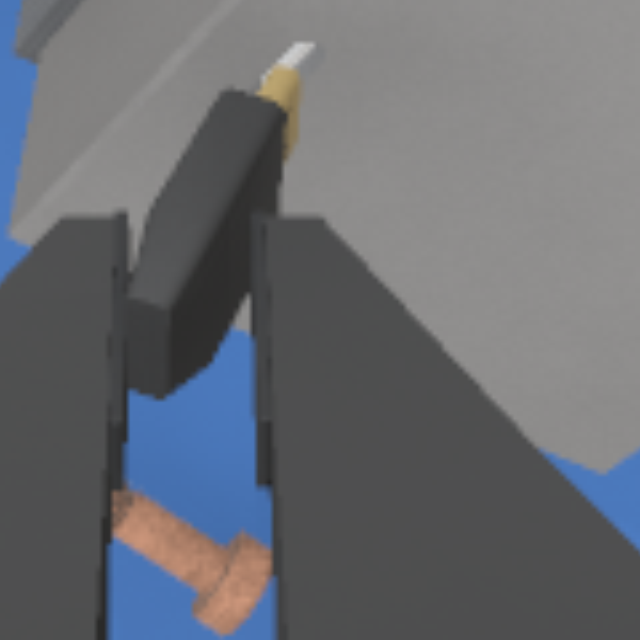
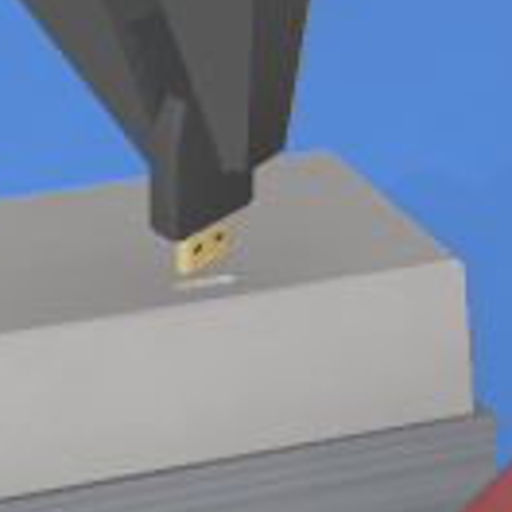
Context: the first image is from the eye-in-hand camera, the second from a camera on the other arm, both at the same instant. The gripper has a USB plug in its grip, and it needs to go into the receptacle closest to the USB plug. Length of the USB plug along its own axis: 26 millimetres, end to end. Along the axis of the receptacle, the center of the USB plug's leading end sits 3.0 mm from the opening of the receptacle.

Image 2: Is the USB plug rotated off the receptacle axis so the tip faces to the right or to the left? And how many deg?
5 degrees left
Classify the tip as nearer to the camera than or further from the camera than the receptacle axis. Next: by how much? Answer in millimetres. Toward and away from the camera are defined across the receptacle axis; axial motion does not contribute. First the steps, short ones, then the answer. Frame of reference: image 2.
Image 2: tip at (201, 260), receptacle at (204, 282)
Image 1: tip at (285, 105), receptacle at (287, 74)
Let g be the gap along the axis, d the offset away from image 2's camera, and s the offset to the right in image 2
s ≈ 0.0 mm
In image 2 it looks 2.9 mm out along the axis: 0.95 g + 0.31 d = 2.9
In image 1 it looks 0.0 mm across the axis (right is positive): 0.77 d - 0.64 s = 0.0
Solving: g = 3.1 mm, d = 0.0 mm
Final answer: 0.0 mm
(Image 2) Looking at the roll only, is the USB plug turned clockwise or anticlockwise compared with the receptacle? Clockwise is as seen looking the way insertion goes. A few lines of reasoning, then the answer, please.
Across its tip, its midline runs from (179, 272) to (224, 247)
Matched to the receptacle, that would run from (170, 264) to (232, 255)
So it's rolled about 30° anticlockwise
Final answer: anticlockwise
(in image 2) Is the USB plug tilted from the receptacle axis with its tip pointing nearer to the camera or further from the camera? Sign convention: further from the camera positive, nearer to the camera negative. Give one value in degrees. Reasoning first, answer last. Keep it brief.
If it were straight, the USB plug would be seen about 73° from end-on
It's seen about 54° from end-on
Its rear end leans 73 - 54 = 19° nearer to the camera, so its tip points further from the camera
Final answer: 19
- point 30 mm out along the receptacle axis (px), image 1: (258, 413)
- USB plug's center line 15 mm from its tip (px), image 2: (202, 162)
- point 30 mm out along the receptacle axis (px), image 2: (179, 54)
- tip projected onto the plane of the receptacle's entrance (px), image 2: (204, 282)
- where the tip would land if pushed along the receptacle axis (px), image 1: (287, 74)
